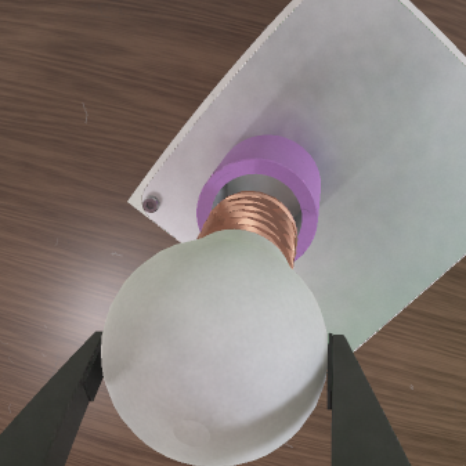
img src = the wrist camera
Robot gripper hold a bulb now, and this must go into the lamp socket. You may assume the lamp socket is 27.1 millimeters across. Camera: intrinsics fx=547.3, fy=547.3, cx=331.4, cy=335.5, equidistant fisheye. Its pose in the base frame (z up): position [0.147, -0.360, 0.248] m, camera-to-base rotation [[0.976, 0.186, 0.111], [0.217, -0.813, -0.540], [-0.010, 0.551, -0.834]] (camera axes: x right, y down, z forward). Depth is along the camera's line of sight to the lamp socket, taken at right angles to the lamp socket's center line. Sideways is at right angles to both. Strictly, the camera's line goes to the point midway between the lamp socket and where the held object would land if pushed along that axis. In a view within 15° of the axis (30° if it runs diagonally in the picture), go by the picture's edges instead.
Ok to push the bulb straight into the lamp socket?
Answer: No. Tilt the bulb's tail end 2° to the near side, pivoting on its leading end. Then guide it straight in.
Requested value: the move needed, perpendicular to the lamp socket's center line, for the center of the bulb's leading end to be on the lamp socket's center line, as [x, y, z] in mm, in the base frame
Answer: [-0.4, -0.1, 0.0]
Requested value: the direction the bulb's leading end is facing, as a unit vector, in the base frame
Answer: [-0.01, 0.04, -1.00]
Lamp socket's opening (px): (256, 217)
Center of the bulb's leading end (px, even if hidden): (252, 232)
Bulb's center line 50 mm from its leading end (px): (218, 340)
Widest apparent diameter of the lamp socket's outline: 91 px
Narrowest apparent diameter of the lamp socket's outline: 84 px
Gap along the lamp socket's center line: 11.4 mm
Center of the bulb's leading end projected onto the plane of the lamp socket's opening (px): (257, 217)
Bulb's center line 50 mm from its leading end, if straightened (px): (217, 331)
